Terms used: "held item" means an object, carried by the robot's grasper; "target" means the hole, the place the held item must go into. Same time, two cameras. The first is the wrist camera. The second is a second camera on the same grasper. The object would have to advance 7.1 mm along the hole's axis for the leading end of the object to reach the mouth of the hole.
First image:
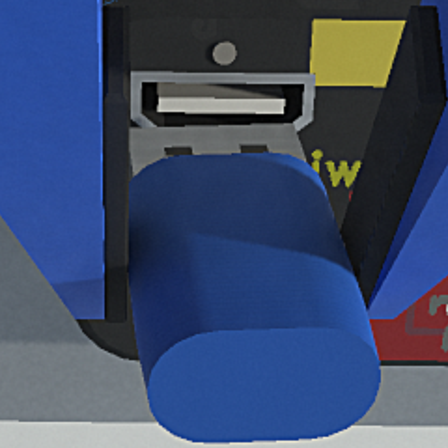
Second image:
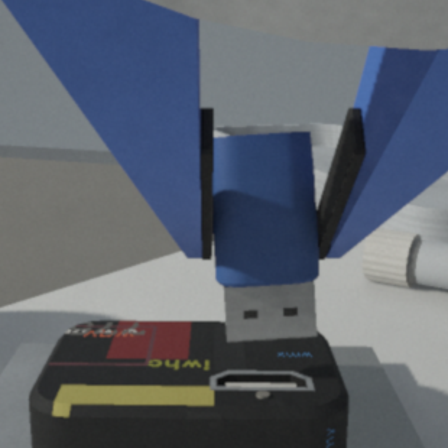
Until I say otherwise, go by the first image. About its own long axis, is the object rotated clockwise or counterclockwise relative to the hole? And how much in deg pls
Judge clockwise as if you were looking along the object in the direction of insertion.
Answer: counterclockwise, 1°

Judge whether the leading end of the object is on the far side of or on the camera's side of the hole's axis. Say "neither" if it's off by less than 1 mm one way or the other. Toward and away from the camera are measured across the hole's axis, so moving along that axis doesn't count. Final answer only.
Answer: neither

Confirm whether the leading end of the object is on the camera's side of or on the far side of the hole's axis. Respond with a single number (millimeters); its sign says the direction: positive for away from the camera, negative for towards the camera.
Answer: +0.6

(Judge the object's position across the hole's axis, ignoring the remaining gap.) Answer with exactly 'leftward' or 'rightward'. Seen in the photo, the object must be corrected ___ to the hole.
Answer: rightward

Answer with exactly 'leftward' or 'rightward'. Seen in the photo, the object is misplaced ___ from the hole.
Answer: leftward

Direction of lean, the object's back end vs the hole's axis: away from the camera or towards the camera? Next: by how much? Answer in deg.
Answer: away, 10°

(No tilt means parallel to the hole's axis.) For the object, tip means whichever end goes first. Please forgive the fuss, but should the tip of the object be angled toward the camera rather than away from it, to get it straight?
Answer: No

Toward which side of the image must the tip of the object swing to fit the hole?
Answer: Right

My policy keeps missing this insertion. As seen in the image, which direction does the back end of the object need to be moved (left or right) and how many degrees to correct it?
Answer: Left, 2 degrees

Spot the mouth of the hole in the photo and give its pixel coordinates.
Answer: (221, 108)

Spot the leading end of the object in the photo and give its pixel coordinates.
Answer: (209, 147)

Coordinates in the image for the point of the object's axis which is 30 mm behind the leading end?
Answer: (260, 370)

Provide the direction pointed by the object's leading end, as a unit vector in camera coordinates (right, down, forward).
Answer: [-0.06, -0.56, 0.82]

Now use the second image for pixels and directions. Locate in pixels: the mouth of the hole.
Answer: (261, 380)

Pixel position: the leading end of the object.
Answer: (270, 336)

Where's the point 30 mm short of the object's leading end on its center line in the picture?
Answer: (260, 146)

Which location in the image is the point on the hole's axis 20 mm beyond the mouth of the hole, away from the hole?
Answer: (264, 260)

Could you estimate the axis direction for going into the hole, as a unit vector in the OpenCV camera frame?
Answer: [0.00, 0.97, 0.25]

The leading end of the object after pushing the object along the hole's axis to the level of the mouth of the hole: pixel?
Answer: (269, 378)

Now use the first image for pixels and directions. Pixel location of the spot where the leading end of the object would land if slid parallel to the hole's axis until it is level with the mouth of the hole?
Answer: (204, 118)

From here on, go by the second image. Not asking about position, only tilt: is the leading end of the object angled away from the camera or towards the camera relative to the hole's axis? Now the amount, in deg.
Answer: towards, 9°

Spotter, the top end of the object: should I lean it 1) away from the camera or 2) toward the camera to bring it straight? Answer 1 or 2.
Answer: 2

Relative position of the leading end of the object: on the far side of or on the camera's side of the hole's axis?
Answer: far side

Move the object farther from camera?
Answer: No
